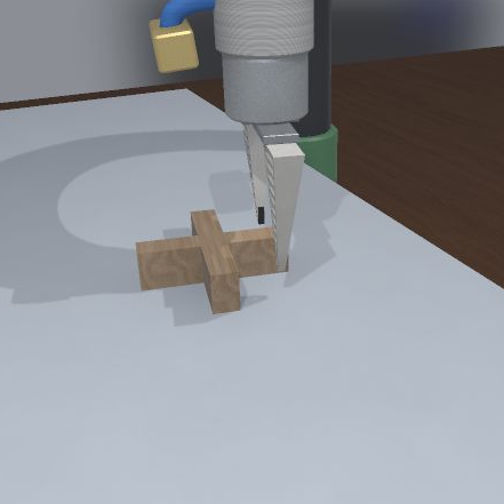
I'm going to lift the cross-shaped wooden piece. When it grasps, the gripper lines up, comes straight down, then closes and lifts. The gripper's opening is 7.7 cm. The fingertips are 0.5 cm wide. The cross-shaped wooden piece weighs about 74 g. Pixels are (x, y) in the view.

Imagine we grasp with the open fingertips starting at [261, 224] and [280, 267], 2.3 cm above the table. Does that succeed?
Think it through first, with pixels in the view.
Way in: clear.
The fingers overlap it by 0.8 cm from their tips.
Width at the pads: 1.9 cm
Once gripped, the pads press on it head-on.
Weight: about 74 g
Center of mass: [213, 257], 4.3 cm horizontally from the middle of where it's gripped
The pads can hold that.
Answer: Yes.
